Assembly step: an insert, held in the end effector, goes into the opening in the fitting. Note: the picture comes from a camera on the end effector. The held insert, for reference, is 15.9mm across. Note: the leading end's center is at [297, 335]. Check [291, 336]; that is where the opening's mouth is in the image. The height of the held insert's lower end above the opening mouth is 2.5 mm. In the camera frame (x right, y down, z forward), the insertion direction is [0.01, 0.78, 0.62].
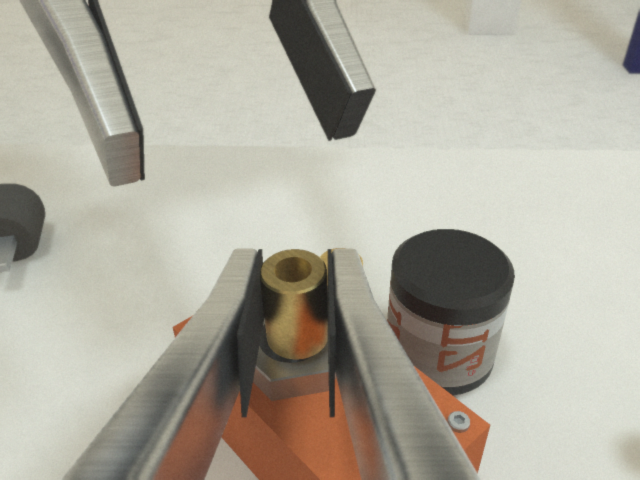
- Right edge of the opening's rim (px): [324, 334]
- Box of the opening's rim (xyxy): [258, 313, 324, 362]
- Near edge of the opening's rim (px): [292, 362]
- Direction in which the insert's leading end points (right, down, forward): [0.02, 0.78, 0.63]
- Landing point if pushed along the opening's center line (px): [297, 342]

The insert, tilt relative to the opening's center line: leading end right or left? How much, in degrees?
1 degree right

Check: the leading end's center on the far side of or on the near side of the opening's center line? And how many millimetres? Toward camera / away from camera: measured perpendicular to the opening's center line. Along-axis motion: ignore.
2.0 mm to the near side
